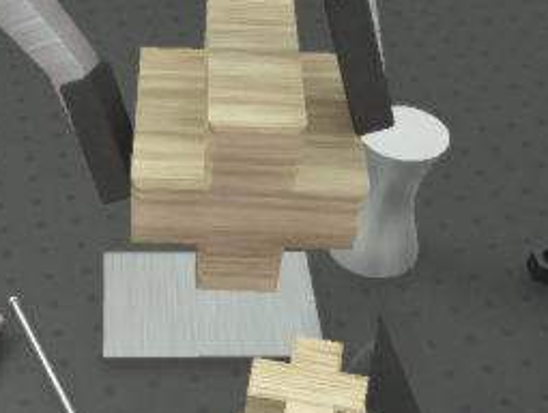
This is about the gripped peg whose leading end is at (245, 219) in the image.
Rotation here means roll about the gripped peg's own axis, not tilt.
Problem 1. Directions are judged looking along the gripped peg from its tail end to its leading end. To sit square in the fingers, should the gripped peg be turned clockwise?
Yes

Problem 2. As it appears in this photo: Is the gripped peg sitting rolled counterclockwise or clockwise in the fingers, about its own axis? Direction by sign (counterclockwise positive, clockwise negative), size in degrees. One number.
-22

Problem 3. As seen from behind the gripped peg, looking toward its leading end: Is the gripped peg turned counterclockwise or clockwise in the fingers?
Counterclockwise
